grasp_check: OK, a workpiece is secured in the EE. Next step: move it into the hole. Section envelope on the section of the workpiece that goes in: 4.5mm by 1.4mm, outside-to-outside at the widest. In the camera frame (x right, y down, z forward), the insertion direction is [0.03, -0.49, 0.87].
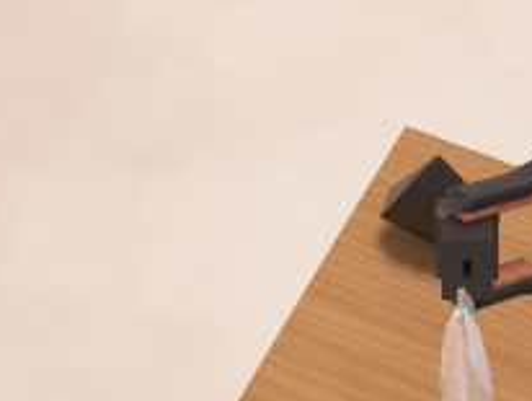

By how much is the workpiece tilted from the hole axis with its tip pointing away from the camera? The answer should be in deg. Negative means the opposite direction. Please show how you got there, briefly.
Tip at (465, 295)
30 mm back along its center line: (466, 367)
If it were straight, that would be at (465, 367)
The difference has a component of 0.0 px nearer to the camera
At about 4.72 px/mm, that's 0.0 / 4.72 = 0.0 mm
Its tail end leans asin(0.0 / 30) = 0° that way
=> 0
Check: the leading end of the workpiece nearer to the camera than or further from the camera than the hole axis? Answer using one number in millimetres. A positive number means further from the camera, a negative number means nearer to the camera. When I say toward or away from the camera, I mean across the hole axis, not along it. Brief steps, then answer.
Tip at (465, 295), hole at (467, 270)
Gap along the axis ≈ 23.3 mm
Pushed straight in, it lands at (465, 249)
Its miss has a component of 20.9 px nearer to the camera
Scale that way ≈ 4.04 px/mm
Offset = 20.9 / 4.04 = 5.2 mm
=> -5.2
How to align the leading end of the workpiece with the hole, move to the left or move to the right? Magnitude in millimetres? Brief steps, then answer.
Tip at (465, 295), hole at (467, 270)
Gap along the axis ≈ 23.3 mm
Pushed straight in, it lands at (465, 249)
Its miss has a component of 1.8 px to the left
Scale that way ≈ 4.43 px/mm
Offset = 1.8 / 4.43 = 0.4 mm
=> Right, 0.4 mm
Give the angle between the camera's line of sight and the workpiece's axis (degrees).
26°
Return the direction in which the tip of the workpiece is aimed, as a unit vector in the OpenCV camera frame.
[0.03, -0.49, 0.87]
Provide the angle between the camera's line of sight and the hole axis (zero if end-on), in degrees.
25°
